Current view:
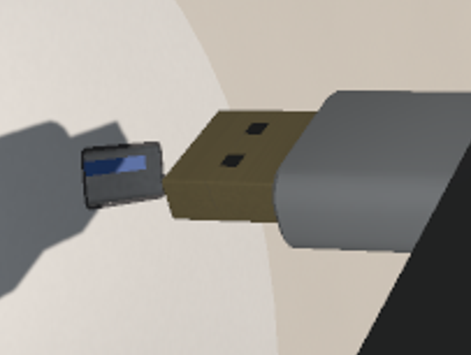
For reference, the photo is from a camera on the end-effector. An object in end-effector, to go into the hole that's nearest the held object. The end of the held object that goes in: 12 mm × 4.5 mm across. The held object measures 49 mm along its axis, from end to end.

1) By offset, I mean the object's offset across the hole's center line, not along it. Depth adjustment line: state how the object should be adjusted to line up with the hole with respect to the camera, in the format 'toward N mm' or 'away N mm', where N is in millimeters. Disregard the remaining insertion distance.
toward 1.6 mm
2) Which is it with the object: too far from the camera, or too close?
Too far from the camera, 1.6 mm.
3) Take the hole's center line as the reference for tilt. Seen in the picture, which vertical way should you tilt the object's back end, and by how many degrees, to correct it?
Up, 8°
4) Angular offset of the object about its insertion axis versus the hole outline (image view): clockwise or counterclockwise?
counterclockwise
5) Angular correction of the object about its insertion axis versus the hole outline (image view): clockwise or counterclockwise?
clockwise
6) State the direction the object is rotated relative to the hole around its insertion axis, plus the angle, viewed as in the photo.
counterclockwise, 31°
